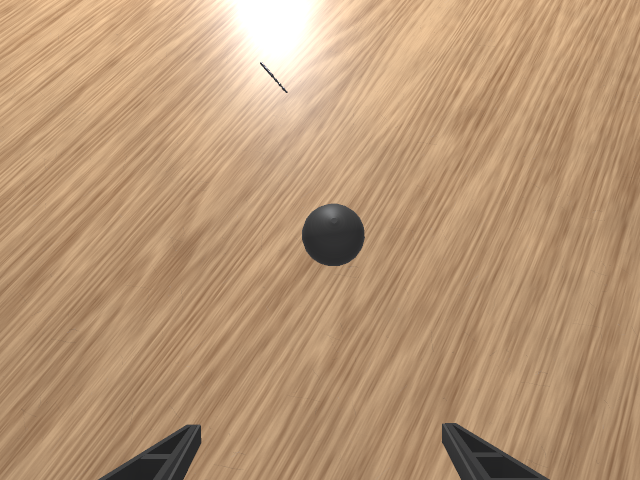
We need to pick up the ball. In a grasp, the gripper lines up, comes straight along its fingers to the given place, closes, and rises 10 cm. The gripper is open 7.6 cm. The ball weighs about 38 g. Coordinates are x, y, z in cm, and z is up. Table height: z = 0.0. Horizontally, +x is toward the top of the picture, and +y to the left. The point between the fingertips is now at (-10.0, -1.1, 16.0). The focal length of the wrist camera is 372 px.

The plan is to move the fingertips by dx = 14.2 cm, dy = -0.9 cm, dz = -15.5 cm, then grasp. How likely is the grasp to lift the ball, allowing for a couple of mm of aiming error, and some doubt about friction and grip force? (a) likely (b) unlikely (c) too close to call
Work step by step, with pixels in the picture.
Open fingertips: (286, 234) and (375, 233)
Their height above the table: 0.5 cm
Way in: clear.
The fingers overlap it by 4.7 cm from their tips.
Width at the pads: 4.8 cm
Once gripped, the pads press on it head-on.
Weight: about 38 g
Center of mass: (333, 235)
The pads can hold that.
Answer: a

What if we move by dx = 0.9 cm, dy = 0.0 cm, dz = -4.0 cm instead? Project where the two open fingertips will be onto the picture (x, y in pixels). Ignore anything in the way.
(231, 403) and (411, 402)

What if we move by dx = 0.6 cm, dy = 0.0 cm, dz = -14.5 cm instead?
(265, 409) and (377, 409)

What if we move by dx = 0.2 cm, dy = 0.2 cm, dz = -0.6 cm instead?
(201, 424) and (430, 423)
